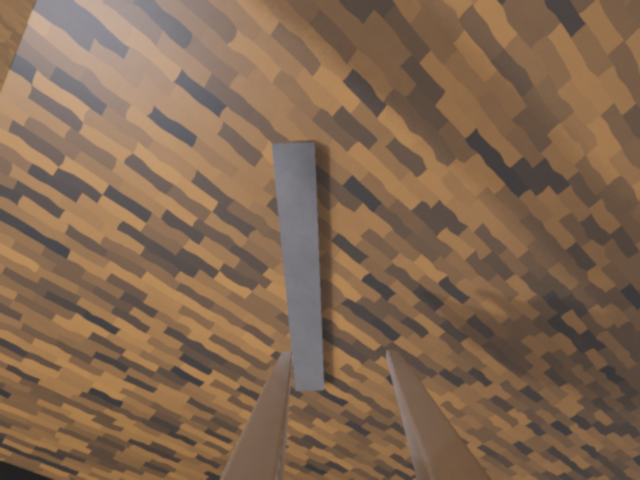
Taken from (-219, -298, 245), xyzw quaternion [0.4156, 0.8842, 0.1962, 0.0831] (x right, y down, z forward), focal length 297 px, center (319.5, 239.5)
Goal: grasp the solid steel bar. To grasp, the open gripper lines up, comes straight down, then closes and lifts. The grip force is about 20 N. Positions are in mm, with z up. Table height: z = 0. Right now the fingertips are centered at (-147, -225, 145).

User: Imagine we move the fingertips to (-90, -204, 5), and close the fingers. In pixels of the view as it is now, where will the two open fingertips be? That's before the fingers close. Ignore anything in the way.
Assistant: (283, 287) and (327, 286)

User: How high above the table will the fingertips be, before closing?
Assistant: 5 mm

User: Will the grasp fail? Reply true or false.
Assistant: false
